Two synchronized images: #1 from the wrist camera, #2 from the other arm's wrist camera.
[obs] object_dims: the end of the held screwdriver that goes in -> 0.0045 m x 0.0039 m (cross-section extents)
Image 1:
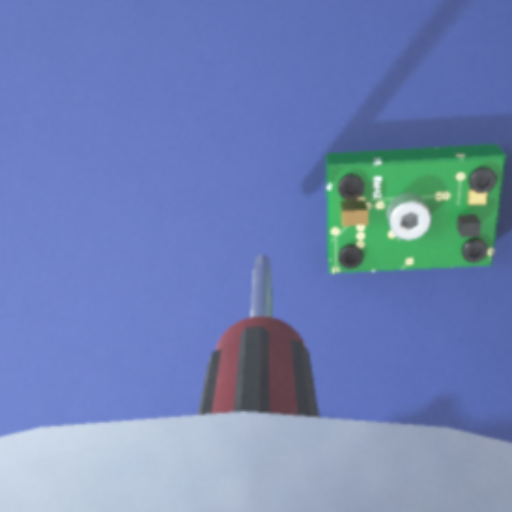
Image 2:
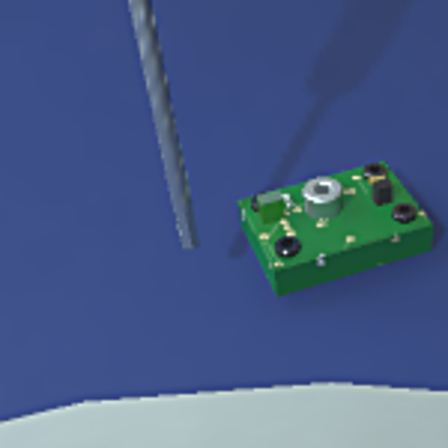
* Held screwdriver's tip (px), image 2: (191, 246)

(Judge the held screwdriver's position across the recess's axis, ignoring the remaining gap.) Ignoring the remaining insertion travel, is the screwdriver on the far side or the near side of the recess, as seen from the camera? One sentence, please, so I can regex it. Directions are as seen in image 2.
It is on the near side.

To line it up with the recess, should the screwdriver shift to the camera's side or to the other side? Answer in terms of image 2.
the other side
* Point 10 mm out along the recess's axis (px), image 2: (320, 156)
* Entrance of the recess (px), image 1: (410, 221)
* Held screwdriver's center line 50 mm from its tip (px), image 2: (147, 36)
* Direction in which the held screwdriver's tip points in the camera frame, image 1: [0.00, -0.37, 0.93]
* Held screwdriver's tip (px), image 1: (262, 262)
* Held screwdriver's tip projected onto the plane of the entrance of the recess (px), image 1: (262, 261)
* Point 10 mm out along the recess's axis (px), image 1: (417, 239)
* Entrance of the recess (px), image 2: (322, 188)
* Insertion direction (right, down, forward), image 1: [0.01, -0.55, 0.84]

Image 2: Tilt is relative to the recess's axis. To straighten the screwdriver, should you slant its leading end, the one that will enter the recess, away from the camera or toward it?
away

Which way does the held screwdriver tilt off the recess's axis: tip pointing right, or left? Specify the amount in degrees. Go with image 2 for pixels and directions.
Right, 1°
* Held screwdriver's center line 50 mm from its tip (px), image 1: (261, 331)
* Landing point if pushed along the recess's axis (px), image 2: (191, 248)

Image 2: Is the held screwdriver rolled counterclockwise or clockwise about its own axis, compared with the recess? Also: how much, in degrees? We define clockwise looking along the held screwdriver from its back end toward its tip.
Clockwise, 3°

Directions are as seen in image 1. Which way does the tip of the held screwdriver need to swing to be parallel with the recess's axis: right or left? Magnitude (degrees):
Right, 3°

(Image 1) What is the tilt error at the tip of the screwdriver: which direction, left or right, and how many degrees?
Left, 3°
